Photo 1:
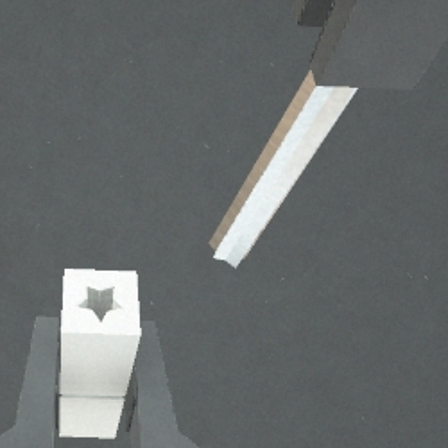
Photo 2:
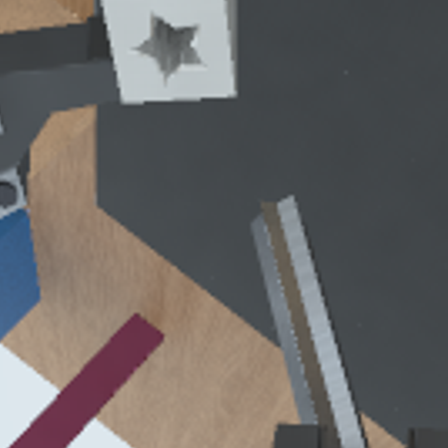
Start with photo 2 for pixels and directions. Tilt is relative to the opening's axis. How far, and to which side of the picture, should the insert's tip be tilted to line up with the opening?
11.3° to the right

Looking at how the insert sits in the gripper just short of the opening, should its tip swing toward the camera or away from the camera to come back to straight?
Its tip should swing 13.0° away from the camera.

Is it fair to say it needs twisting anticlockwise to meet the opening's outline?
No

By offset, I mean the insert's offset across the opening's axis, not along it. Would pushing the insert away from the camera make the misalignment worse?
Yes

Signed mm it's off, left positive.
-16 mm

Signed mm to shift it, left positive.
16 mm
